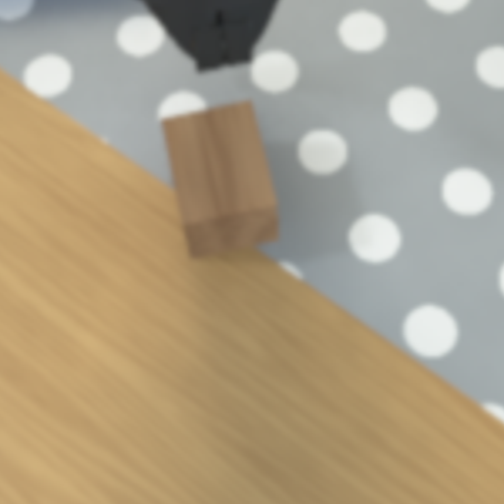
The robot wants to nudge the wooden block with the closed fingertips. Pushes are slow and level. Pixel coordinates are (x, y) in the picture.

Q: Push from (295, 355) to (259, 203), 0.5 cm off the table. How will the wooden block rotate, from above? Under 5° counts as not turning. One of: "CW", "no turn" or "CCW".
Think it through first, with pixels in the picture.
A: In the picture, it goes mostly up.
The center of mass is at (220, 180). Projected to the push's height, it's at (222, 193).
The push's line passes right of the center of mass.
Pushing up, right of the center of mass, turns it counterclockwise.
Answer: CCW
